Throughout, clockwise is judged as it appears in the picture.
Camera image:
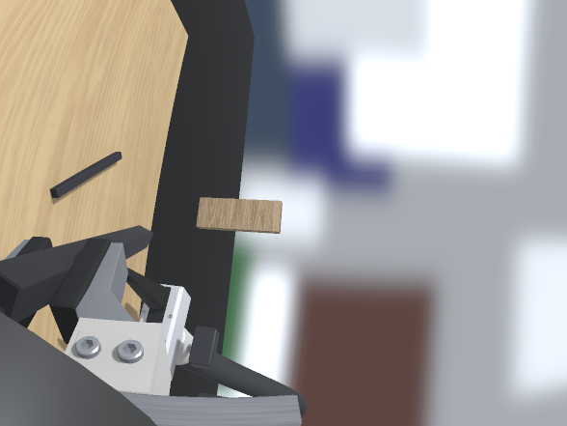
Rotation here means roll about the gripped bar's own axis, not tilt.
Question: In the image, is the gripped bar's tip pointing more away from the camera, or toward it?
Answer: away
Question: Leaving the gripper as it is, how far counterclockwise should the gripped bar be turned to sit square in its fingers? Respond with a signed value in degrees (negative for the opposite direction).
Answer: 27
